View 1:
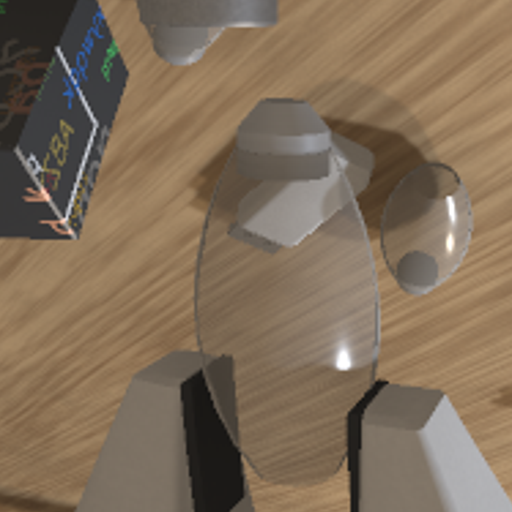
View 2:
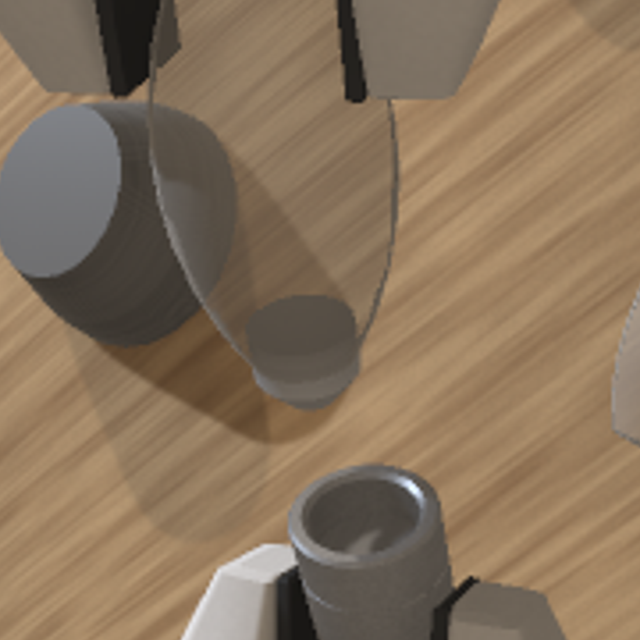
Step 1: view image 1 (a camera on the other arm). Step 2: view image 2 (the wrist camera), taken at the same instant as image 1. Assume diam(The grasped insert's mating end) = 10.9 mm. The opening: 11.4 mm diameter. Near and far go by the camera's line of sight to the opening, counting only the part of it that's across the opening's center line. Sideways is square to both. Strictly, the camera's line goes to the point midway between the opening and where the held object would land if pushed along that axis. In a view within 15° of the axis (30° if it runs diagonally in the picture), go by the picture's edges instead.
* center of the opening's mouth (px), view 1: [208, 25]
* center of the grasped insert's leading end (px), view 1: [283, 100]
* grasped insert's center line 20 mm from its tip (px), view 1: [285, 266]
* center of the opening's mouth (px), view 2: [363, 511]
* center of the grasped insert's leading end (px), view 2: [312, 393]
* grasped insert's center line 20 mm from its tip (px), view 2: [283, 218]
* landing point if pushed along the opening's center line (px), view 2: [326, 461]
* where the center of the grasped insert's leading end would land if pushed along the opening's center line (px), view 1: [282, 24]

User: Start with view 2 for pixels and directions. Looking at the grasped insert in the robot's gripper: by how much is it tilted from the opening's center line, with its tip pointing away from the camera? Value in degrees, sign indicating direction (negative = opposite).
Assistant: +1

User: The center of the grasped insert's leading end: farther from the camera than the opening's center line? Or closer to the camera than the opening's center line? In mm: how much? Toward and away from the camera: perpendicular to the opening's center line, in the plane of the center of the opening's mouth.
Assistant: 8.9 mm farther

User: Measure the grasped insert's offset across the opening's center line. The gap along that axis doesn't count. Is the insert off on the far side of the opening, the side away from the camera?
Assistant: Yes
